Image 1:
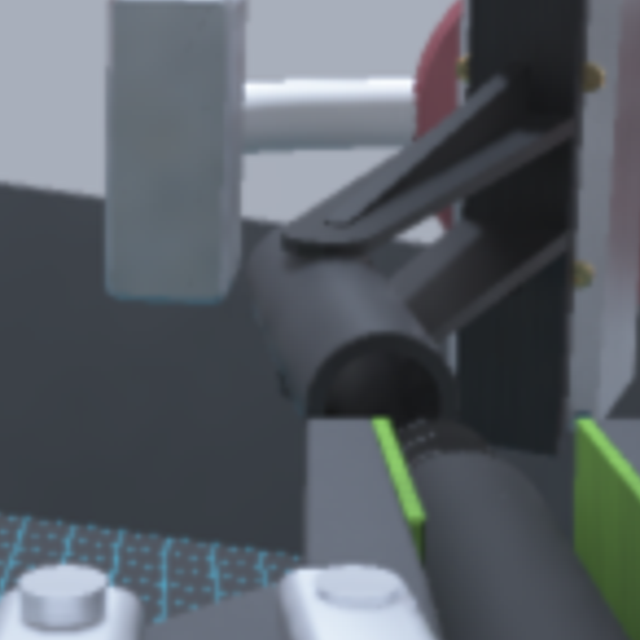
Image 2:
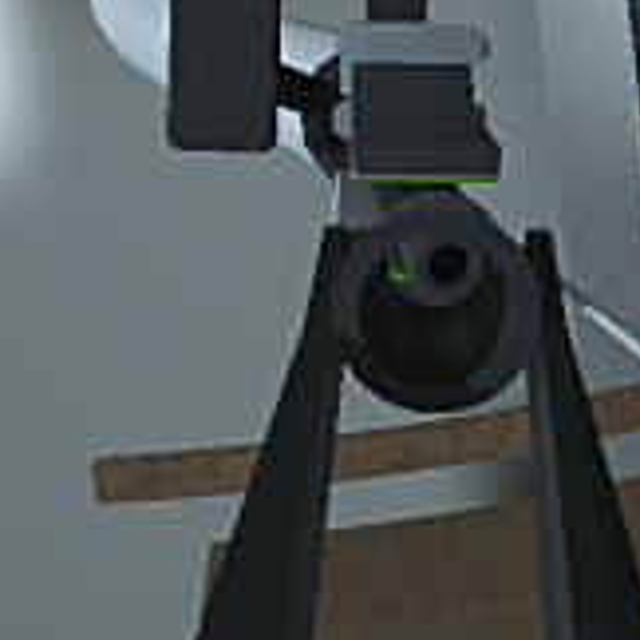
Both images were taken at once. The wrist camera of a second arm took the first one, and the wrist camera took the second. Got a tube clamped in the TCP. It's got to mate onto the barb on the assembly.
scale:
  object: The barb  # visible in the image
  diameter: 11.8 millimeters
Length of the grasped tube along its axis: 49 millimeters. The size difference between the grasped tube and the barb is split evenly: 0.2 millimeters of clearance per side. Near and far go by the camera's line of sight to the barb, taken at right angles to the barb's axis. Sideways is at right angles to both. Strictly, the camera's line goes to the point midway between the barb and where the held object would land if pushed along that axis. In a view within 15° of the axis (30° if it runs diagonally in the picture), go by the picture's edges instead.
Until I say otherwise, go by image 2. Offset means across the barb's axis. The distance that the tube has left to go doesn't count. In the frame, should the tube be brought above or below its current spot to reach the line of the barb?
Below

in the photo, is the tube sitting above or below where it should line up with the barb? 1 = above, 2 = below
1

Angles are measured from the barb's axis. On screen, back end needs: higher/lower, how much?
Lower, 6.3°

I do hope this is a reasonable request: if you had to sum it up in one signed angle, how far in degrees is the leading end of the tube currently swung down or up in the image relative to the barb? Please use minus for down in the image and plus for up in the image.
-6.3°

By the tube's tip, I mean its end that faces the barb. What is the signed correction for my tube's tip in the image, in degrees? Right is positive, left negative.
-5.0°

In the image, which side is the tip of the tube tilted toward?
Right
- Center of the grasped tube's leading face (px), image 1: [383, 407]
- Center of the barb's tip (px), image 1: [431, 467]
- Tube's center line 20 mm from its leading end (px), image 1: [347, 347]
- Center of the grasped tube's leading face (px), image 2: [437, 257]
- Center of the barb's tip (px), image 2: [449, 265]
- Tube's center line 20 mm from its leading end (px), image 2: [436, 274]
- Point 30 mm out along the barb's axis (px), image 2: [477, 322]
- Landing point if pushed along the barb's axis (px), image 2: [429, 239]
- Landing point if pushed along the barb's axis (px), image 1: [395, 439]

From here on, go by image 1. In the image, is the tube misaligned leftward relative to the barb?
Yes

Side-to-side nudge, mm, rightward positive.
2.2 mm
